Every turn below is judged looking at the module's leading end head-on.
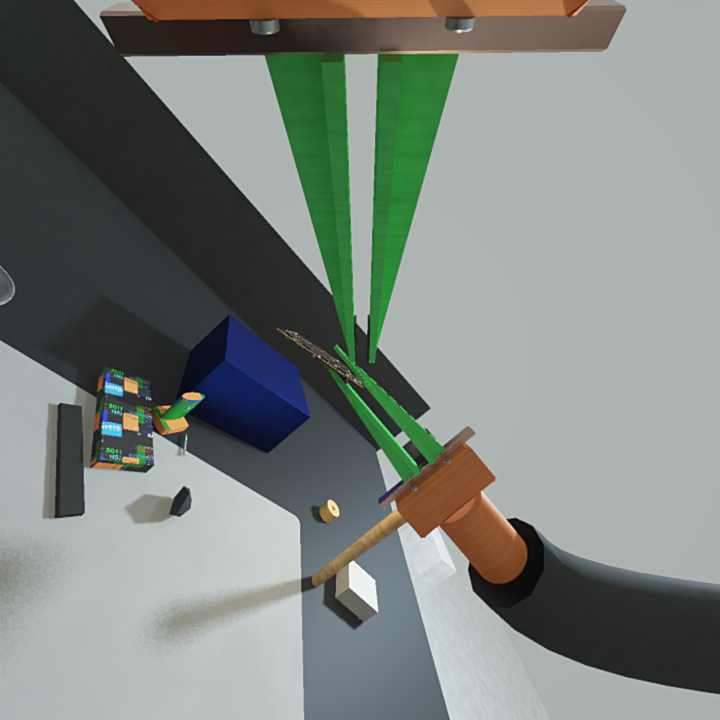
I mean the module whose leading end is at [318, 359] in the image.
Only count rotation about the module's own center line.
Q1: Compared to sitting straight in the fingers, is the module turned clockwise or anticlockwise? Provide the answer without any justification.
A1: Anticlockwise
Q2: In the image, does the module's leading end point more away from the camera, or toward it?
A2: Toward
